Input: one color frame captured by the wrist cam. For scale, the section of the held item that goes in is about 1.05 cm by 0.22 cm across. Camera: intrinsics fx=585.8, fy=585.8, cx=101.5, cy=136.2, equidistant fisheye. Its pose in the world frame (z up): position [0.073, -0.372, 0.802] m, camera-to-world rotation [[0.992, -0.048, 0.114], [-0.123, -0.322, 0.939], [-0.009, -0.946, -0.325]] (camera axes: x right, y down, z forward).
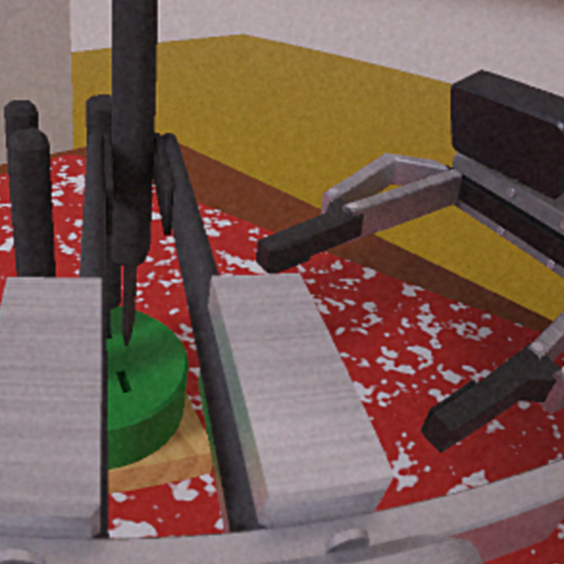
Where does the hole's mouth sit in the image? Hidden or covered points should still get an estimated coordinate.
x=123, y=381
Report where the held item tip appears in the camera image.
x=128, y=341
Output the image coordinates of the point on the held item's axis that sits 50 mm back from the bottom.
x=131, y=213
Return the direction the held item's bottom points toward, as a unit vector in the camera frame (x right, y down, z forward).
[0.00, 0.93, 0.36]
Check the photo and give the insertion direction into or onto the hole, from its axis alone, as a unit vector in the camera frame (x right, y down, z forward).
[0.01, 0.95, 0.33]
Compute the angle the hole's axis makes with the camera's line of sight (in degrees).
47°
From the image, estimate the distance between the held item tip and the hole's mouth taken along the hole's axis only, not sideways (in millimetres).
18.5 mm
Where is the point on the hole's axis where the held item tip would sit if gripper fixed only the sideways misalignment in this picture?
x=124, y=342
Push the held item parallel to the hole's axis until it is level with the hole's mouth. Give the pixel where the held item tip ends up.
x=127, y=380
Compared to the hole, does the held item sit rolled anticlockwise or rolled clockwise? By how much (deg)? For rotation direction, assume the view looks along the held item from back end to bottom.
Clockwise, 27°
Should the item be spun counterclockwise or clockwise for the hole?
Counterclockwise
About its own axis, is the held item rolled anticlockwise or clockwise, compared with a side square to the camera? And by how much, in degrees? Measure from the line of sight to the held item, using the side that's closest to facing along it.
Clockwise, 12°
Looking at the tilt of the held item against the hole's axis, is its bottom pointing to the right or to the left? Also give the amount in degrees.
Left, 1°
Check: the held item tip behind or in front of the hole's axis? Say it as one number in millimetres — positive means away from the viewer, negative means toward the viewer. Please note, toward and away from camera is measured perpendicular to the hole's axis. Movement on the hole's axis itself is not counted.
0.6
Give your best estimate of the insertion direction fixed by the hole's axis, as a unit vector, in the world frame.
[0.00, 0.00, -1.00]
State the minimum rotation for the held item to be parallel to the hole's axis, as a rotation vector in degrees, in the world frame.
[-2, 0, 0]
